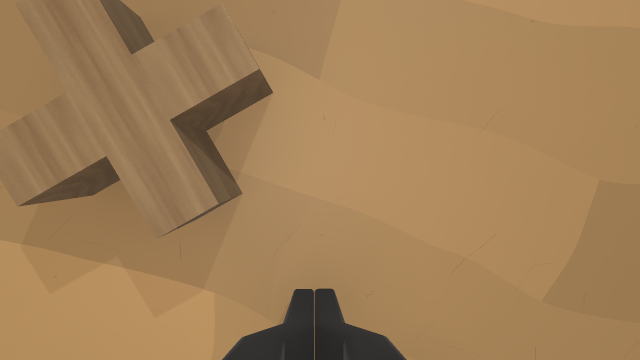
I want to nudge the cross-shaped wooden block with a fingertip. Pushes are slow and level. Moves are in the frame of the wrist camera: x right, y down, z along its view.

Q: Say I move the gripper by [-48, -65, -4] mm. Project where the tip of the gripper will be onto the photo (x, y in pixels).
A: [190, 151]

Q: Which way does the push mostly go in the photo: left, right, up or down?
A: up

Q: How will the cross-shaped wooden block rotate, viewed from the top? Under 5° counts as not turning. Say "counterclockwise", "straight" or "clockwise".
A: straight

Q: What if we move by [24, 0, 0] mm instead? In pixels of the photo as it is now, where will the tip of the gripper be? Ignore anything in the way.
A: [373, 316]

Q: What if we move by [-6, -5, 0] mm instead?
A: [299, 303]
